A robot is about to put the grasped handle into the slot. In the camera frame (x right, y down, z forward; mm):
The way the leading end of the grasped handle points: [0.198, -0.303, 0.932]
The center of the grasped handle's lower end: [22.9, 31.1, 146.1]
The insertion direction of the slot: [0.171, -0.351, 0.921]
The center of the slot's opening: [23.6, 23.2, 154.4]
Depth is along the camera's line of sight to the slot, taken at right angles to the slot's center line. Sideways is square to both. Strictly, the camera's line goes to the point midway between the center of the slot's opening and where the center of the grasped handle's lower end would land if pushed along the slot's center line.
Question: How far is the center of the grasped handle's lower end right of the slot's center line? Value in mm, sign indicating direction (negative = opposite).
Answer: 1.1

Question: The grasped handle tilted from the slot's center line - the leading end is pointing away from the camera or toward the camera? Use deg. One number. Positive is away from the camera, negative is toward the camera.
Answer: 3

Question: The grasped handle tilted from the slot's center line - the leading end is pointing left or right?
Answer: Right

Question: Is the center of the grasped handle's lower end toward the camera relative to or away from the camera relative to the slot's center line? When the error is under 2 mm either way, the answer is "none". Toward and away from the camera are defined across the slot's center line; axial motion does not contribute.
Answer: Away
